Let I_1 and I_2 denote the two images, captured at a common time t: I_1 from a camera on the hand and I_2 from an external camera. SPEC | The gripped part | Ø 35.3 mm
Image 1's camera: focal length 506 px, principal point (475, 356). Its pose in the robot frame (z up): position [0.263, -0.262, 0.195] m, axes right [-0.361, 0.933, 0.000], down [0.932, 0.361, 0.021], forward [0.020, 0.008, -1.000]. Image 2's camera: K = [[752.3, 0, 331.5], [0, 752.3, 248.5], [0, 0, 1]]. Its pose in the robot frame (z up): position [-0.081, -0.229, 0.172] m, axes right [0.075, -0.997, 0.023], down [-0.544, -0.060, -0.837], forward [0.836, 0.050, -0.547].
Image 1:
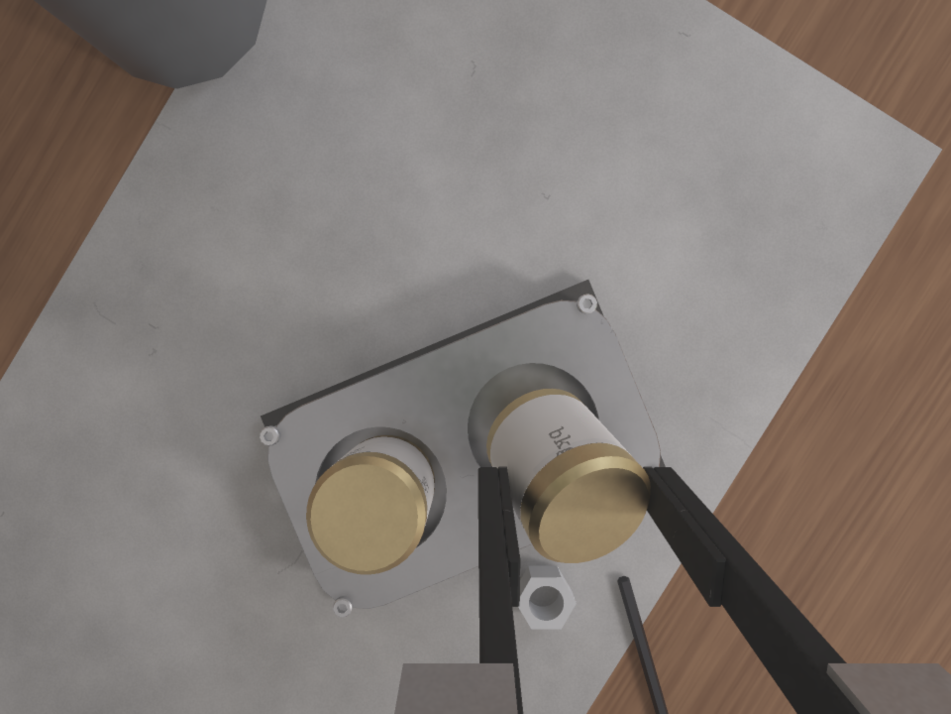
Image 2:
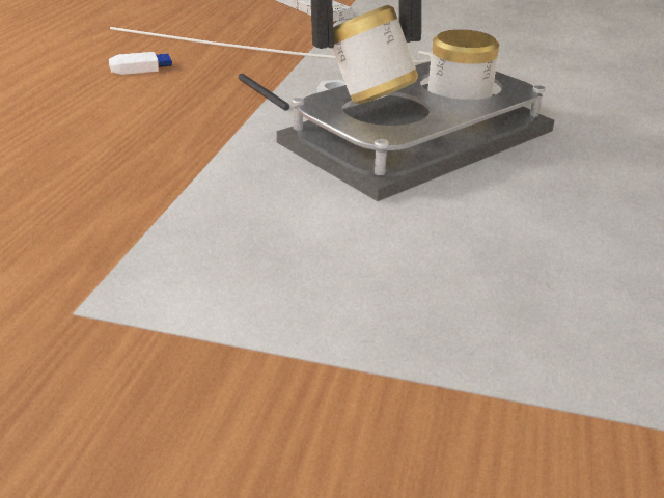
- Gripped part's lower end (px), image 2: (386, 92)
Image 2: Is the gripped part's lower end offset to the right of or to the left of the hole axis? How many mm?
0 mm
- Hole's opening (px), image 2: (385, 107)
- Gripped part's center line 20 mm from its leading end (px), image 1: (562, 471)
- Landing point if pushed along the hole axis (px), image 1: (533, 429)
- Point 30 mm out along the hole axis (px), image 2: (389, 49)
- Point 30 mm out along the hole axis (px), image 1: (545, 446)
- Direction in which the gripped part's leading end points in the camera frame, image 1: [-0.28, -0.42, 0.86]
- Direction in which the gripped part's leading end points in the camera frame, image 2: [0.37, 0.90, 0.22]
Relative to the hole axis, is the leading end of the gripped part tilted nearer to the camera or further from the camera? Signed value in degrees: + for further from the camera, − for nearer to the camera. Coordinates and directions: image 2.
-17
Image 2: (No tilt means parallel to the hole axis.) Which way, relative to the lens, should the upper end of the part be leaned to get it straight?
Toward the lens
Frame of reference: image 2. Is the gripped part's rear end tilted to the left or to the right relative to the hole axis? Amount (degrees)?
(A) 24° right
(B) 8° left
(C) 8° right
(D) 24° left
D
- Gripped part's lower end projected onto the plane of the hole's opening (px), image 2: (385, 107)
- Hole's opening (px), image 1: (533, 429)
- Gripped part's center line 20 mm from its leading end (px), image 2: (372, 54)
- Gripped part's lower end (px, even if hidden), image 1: (536, 433)
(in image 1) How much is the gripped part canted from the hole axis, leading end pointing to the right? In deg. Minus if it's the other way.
-16
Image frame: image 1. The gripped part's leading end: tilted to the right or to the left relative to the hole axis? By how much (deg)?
16° left
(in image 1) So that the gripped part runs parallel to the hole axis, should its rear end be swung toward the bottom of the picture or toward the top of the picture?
Up
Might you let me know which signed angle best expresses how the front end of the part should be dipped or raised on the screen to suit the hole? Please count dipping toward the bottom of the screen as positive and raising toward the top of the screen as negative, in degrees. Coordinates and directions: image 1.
+24°
